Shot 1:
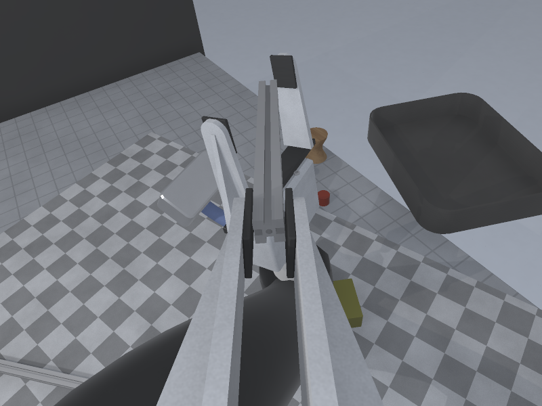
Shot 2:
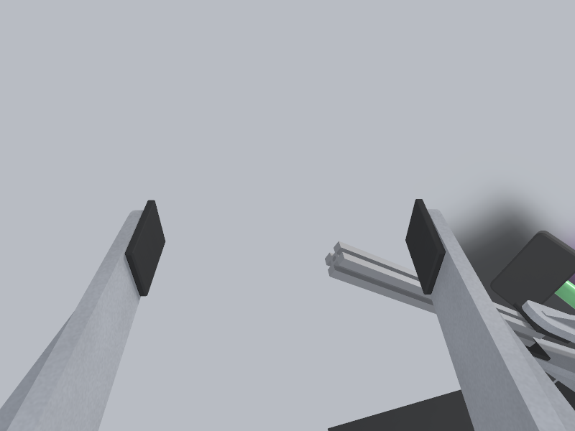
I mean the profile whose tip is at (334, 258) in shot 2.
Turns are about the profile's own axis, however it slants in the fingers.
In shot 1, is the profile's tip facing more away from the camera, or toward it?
away
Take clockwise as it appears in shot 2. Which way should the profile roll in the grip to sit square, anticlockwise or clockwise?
anticlockwise
